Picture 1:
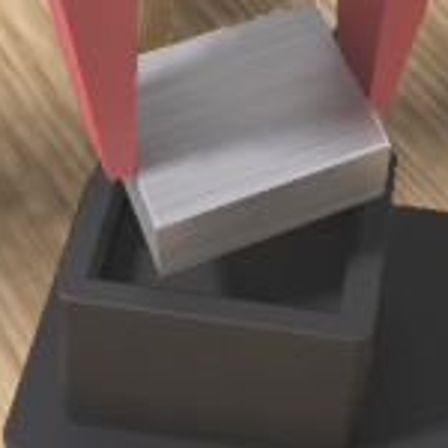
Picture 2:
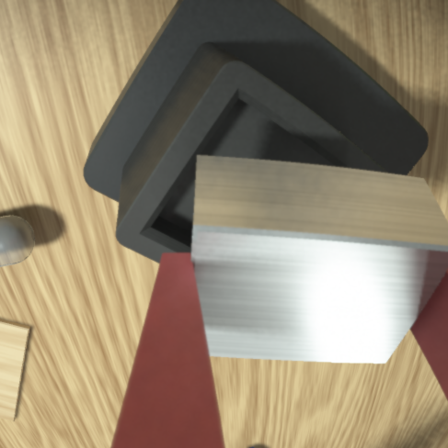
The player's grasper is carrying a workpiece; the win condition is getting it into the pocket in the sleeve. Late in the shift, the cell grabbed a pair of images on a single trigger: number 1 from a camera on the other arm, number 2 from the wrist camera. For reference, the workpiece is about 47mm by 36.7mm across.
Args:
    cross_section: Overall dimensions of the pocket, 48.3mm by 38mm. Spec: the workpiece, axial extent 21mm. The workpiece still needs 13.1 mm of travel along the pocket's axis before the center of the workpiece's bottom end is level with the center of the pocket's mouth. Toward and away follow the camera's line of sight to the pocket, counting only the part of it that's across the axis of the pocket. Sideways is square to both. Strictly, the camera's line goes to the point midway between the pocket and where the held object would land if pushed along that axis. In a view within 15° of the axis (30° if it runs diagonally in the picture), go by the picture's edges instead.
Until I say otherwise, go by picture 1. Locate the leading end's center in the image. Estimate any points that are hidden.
x=241, y=160

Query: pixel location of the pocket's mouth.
x=235, y=217

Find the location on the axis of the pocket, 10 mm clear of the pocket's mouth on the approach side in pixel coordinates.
x=237, y=184

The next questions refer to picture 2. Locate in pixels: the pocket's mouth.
x=274, y=217

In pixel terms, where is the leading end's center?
x=299, y=233

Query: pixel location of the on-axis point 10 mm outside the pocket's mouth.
x=285, y=238

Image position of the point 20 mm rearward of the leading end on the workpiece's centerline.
x=312, y=304

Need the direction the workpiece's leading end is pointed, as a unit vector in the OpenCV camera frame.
[0.12, -0.72, 0.68]

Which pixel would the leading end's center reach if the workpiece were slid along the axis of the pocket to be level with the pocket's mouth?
x=283, y=205

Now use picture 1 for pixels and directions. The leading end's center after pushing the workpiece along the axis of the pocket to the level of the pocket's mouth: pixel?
x=238, y=203

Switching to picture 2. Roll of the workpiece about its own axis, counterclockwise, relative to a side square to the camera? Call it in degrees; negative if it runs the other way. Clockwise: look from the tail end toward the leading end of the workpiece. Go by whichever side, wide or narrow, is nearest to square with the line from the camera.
-21

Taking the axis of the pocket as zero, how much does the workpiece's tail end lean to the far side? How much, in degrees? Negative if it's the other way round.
6

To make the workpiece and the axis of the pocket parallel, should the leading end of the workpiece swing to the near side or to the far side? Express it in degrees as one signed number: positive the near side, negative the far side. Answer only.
-6

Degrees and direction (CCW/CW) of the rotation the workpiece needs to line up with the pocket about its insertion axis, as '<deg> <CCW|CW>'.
31 CW

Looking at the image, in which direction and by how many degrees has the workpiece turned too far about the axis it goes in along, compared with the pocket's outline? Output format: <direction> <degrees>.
counterclockwise 31

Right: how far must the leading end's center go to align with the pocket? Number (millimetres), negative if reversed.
-3

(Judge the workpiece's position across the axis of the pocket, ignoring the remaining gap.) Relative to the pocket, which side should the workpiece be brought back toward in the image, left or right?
Left

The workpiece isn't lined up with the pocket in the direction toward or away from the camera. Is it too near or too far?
Too near

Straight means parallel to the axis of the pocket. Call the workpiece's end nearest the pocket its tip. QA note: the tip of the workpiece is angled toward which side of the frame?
Right

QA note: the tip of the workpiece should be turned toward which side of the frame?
Left
